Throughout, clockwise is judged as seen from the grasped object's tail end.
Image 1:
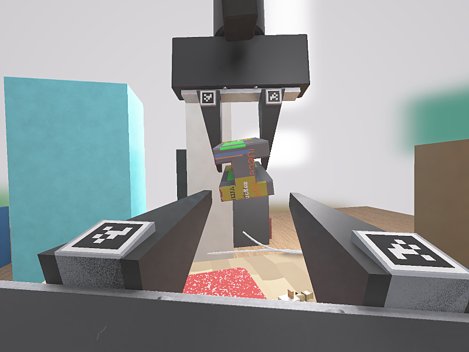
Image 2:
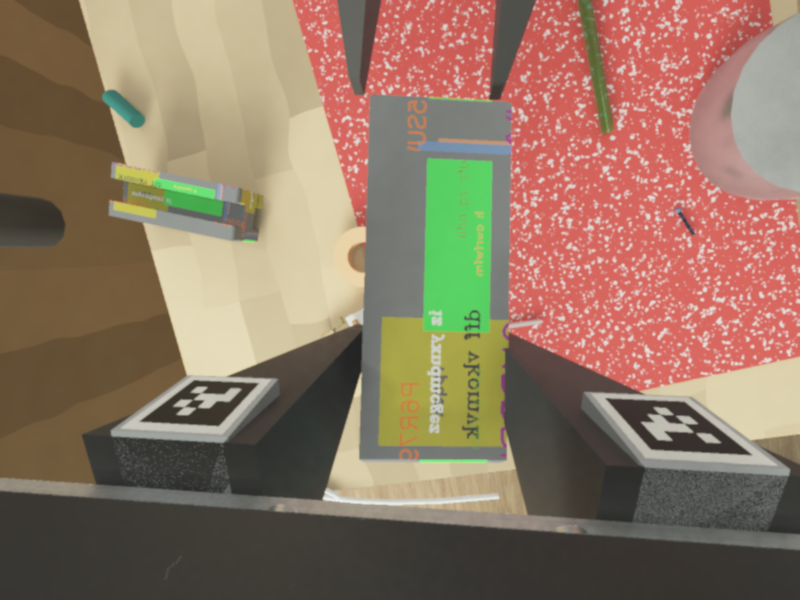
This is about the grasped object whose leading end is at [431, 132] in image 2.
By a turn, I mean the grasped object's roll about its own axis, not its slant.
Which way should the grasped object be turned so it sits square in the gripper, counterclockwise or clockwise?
counterclockwise
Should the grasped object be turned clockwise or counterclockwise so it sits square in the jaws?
counterclockwise
